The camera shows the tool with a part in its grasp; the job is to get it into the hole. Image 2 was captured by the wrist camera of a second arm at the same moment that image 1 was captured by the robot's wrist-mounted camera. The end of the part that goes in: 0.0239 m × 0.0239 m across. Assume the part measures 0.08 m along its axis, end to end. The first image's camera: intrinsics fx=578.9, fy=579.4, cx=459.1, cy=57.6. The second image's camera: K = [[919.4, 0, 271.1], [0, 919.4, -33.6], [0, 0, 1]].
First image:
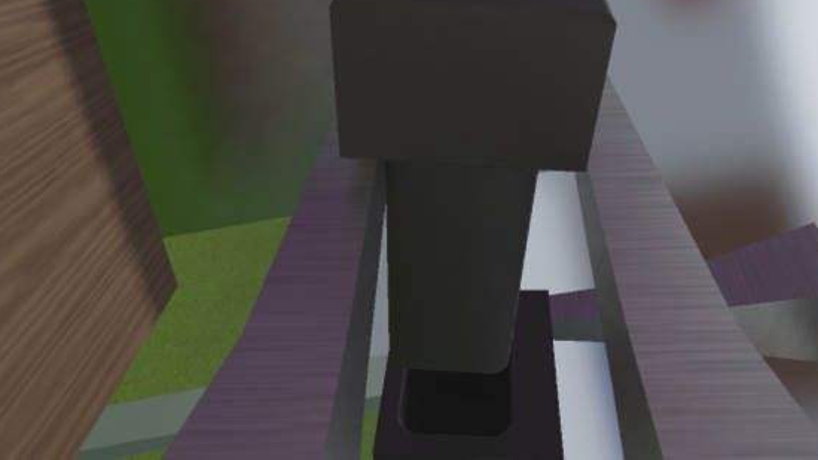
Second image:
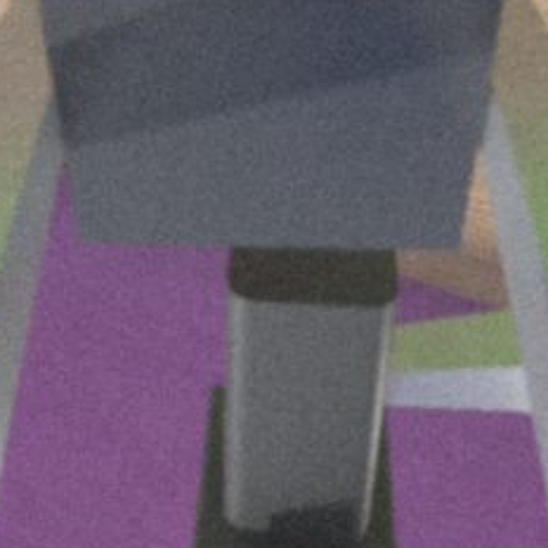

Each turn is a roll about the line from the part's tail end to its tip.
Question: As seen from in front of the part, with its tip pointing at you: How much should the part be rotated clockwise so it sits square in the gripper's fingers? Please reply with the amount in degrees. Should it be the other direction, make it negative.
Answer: 1

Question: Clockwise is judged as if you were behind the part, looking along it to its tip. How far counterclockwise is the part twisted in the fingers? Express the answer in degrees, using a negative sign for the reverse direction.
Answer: -1

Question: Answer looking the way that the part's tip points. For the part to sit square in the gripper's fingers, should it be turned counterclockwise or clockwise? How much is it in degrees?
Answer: counterclockwise, 1°

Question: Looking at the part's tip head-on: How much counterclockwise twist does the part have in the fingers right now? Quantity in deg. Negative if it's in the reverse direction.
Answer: 1
